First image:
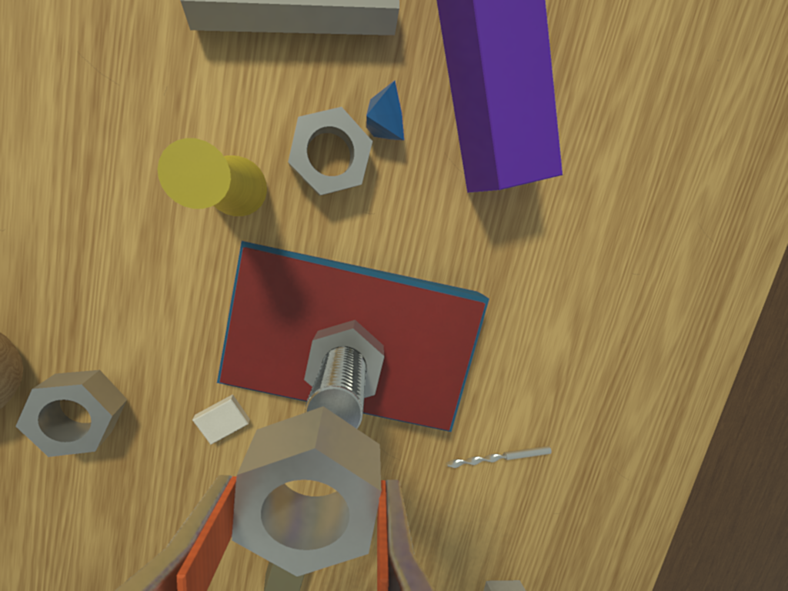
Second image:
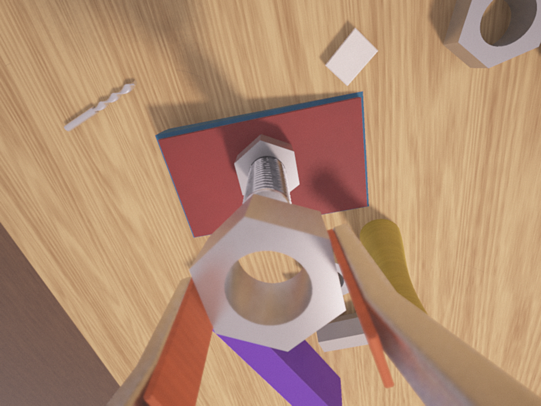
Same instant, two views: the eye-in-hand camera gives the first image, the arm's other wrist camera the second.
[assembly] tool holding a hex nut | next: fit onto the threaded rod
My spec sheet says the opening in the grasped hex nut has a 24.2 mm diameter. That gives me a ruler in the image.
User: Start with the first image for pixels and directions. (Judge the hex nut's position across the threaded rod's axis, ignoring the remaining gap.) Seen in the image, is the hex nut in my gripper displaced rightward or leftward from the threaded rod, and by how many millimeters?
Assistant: Leftward, 2.2 mm
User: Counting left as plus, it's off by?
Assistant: 2.2 mm
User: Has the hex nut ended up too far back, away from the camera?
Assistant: Yes
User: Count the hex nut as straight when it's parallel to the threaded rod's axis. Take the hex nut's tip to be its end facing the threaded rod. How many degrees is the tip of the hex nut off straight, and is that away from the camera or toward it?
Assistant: 7°, toward the camera
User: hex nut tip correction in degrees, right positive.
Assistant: 2
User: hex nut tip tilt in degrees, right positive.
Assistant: -2
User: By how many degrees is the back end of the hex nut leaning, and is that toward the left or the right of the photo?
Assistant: 2°, toward the right.
